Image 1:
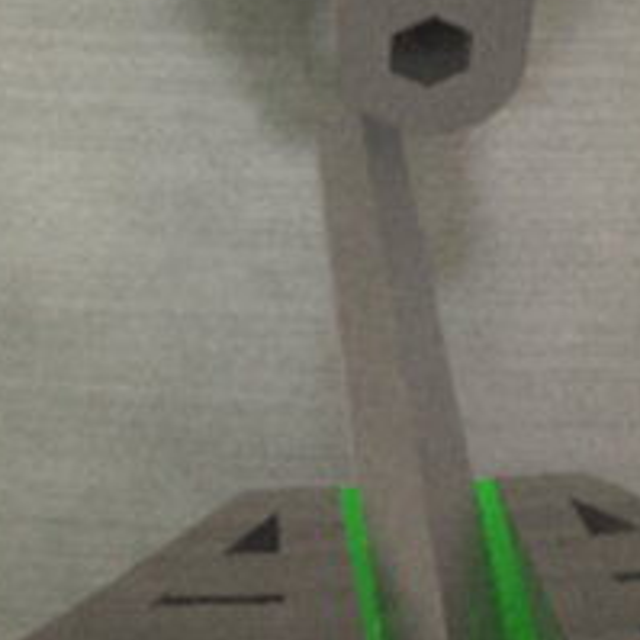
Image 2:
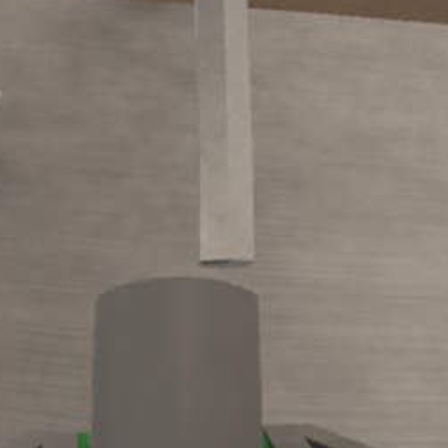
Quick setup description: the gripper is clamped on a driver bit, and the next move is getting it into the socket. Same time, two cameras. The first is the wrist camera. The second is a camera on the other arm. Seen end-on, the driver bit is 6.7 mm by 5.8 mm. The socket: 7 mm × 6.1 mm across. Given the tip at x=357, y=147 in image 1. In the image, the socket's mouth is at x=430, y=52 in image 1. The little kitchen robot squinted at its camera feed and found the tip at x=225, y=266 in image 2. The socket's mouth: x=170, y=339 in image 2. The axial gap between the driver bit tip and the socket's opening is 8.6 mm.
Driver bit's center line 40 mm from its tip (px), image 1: x=421, y=551
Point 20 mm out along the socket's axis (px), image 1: x=464, y=251
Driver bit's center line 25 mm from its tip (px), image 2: x=221, y=47
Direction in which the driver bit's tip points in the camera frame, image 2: [-0.03, 0.94, -0.33]
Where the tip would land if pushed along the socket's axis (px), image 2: x=227, y=342
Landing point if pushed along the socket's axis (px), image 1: x=348, y=67
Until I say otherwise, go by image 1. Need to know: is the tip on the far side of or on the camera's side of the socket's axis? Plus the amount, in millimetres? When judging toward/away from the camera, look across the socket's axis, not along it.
0 mm
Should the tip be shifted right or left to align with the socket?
Right
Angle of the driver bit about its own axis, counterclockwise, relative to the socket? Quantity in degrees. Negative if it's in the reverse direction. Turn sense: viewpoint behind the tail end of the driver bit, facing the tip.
0.1
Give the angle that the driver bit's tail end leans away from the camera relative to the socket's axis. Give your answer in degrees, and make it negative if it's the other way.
-13.1
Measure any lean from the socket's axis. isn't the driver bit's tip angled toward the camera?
no
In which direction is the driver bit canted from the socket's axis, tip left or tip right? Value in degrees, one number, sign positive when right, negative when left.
-2.0
